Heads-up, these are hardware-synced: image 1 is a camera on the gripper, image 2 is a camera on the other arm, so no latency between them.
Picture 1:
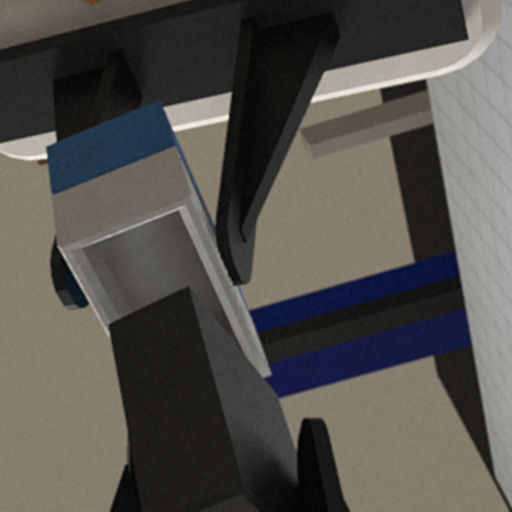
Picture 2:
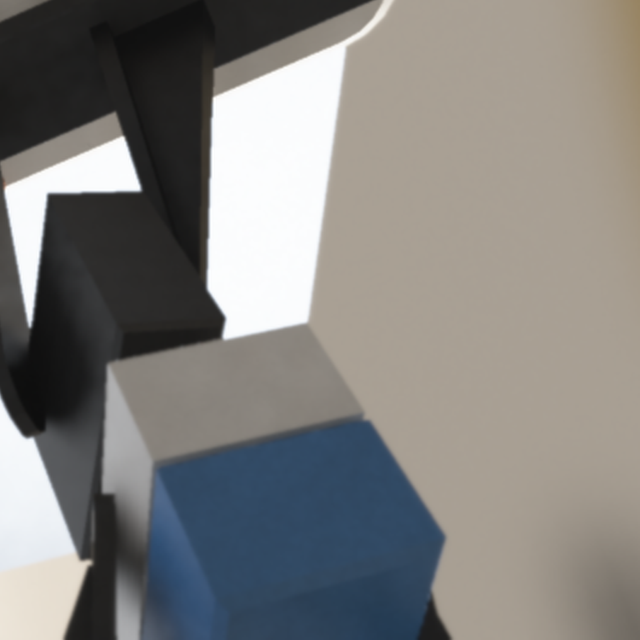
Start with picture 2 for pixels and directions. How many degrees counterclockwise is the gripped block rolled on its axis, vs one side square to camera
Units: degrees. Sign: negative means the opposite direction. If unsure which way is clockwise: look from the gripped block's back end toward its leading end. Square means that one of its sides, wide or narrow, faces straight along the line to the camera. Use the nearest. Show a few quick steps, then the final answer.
Across its leading end, its midline runs from x=104, y=451 to x=199, y=443
Square to the camera, that would run from x=107, y=471 to x=197, y=424
So it's rolled about 29° counterclockwise
Answer: 29
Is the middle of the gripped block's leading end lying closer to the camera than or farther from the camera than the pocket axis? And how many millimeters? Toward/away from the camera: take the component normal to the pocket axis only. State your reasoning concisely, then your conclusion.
Picture 2: leading end at x=152, y=447, pocket at x=192, y=479
Picture 1: leading end at x=197, y=358, pocket at x=172, y=316
Let g be the gap along the axis, d the offset away from picture 2's camera, and s the offset to the right in picture 2
s ≈ -2.5 mm
In picture 2 it looks 5.1 mm out along the axis: 0.81 g - 0.58 d - 0.01 s = 5.1
In picture 1 it looks 7.1 mm out along the axis: 0.69 g + 0.71 d - 0.14 s = 7.1
Solving: g = 7.7 mm, d = 2.0 mm
Answer: farther, 2.0 mm
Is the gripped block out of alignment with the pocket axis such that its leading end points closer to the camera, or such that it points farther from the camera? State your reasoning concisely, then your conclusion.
Leading end at x=152, y=447
30 mm back along its center line: x=81, y=305
If it were straight, that would be at x=75, y=280
The difference has a component of 23.1 px farther from the camera
At about 5.33 px/mm, that's 23.1 / 5.33 = 4.3 mm
Its back end leans asin(4.3 / 30) = 8° that way, so its leading end points closer to the camera
Answer: closer
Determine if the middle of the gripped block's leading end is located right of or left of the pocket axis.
left
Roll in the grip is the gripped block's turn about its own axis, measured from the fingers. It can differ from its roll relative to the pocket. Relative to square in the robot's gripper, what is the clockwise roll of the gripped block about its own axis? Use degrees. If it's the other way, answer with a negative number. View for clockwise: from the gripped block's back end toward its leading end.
-31
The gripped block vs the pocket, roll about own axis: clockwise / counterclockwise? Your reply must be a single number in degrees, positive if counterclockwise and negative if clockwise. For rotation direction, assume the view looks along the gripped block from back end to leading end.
8
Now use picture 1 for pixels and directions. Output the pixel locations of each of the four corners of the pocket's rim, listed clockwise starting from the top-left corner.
x=82, y=253, x=180, y=214, x=251, y=371, x=165, y=404
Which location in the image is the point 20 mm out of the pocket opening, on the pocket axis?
x=196, y=412
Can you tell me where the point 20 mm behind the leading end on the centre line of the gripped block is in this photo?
x=228, y=477
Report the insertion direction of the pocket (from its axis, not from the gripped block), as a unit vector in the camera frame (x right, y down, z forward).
[-0.13, -0.53, 0.84]
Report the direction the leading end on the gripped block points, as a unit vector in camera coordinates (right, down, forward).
[-0.16, -0.64, 0.75]
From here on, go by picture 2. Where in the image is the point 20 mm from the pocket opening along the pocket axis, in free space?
x=132, y=354
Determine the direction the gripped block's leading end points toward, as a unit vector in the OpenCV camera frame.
[0.28, 0.44, -0.86]
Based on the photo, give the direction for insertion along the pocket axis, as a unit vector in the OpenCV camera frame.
[0.30, 0.55, -0.78]
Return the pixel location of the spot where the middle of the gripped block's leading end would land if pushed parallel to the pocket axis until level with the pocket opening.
x=176, y=499
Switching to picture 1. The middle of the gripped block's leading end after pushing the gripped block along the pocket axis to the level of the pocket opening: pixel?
x=187, y=323
